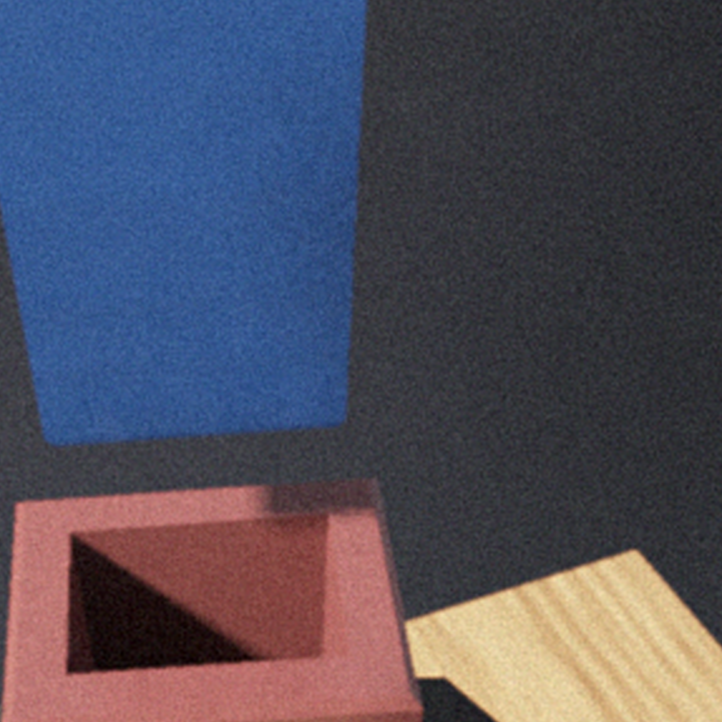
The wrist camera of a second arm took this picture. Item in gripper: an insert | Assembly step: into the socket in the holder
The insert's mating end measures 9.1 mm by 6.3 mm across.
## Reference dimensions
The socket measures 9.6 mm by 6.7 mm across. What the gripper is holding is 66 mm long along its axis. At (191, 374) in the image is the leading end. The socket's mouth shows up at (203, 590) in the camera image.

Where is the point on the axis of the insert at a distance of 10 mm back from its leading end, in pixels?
(170, 70)
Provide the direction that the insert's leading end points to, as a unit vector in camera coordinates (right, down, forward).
[0.06, 0.64, 0.76]
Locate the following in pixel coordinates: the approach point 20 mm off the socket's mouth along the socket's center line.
(161, 18)
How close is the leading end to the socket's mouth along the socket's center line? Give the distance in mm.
7.4 mm
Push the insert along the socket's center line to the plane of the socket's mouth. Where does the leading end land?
(202, 534)
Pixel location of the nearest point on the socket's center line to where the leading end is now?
(191, 431)
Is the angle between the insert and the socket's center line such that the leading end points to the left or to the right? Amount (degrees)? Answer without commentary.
0 degrees
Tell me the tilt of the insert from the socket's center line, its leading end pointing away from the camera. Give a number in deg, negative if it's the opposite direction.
0
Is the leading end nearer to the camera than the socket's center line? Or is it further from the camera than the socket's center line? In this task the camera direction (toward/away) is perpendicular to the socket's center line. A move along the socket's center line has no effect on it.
Further
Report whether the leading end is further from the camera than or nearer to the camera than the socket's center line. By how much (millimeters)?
Further, 2.7 mm
